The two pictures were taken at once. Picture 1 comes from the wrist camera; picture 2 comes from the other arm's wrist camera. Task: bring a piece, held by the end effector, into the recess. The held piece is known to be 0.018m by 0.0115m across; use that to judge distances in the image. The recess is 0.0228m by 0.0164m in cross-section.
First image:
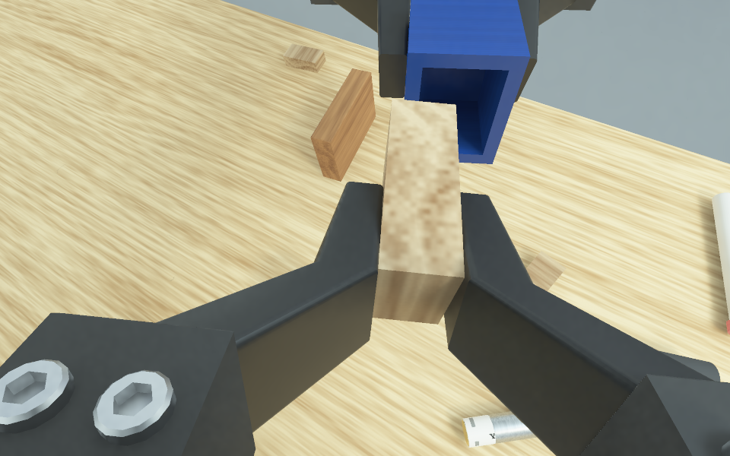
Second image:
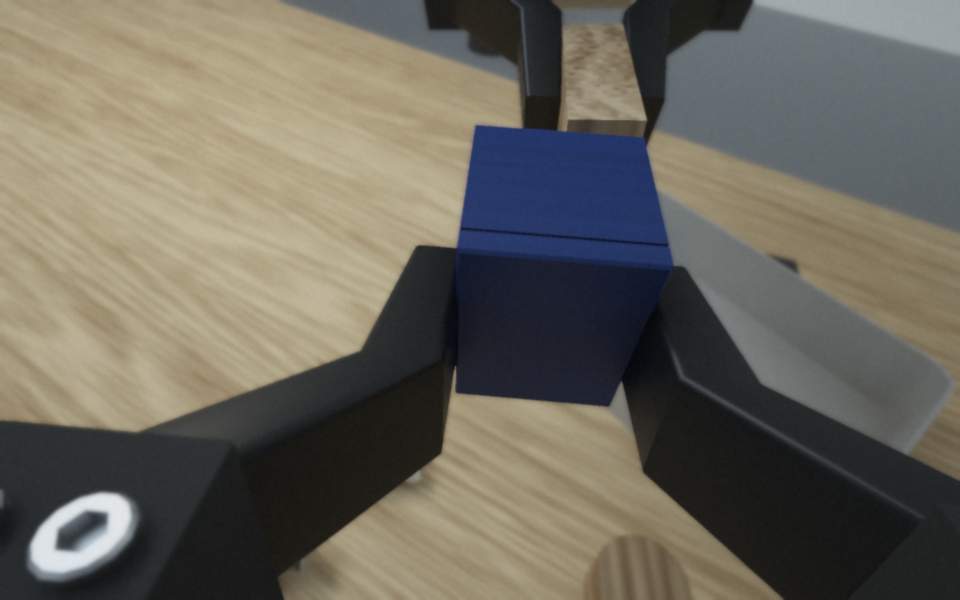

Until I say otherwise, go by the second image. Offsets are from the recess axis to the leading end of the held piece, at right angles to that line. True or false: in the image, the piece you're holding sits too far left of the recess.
False
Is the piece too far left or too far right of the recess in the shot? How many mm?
Right, 8.6 mm
